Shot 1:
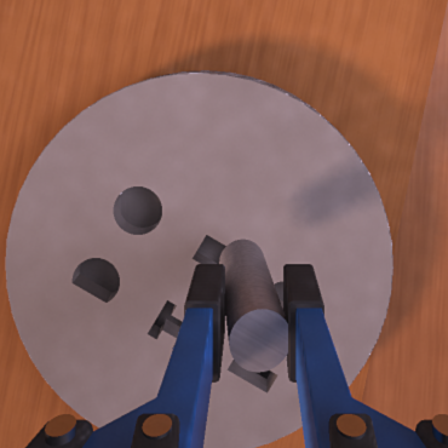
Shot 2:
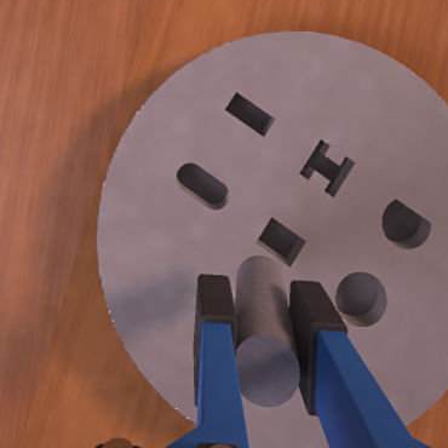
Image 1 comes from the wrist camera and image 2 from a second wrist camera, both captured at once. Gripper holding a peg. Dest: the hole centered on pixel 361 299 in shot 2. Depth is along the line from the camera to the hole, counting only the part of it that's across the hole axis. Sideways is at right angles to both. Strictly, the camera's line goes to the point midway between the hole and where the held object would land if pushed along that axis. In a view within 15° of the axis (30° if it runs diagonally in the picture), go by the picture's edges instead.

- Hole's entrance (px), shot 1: (137, 210)
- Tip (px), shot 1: (241, 261)
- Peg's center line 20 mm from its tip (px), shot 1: (248, 290)
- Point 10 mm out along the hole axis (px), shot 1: (130, 220)
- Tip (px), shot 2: (260, 280)
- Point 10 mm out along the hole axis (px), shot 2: (372, 313)
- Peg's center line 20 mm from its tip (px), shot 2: (262, 313)
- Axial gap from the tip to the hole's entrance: 17.7 mm
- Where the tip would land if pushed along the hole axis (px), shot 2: (252, 258)
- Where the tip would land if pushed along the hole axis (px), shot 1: (243, 240)
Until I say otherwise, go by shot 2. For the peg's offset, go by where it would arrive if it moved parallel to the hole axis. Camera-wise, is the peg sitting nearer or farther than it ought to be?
nearer
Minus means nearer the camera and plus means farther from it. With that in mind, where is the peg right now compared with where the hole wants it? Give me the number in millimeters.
-31.6 mm
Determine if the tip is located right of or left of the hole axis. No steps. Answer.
Left
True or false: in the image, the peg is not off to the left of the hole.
False
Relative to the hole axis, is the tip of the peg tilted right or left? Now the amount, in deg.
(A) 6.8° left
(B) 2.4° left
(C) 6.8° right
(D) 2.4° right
C
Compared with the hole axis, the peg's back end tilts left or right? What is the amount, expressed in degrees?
6.8° left
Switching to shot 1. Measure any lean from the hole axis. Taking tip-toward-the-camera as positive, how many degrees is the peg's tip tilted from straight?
-3.8 degrees
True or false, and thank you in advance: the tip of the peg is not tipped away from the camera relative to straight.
False
